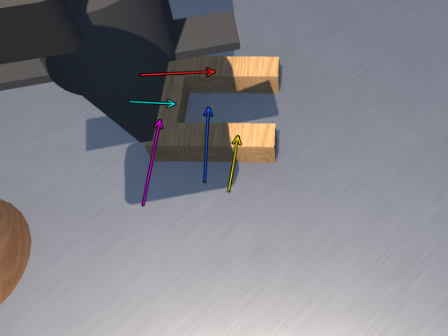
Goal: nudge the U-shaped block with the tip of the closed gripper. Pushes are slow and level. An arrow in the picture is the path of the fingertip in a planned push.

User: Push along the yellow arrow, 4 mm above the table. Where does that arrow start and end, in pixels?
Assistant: From [228, 191] to [237, 136]

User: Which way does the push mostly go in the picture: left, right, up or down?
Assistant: up

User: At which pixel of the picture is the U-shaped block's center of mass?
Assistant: [208, 107]

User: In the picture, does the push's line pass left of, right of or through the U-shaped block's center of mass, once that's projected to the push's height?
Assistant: Right of it

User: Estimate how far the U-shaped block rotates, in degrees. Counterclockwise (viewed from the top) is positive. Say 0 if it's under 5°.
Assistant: 16
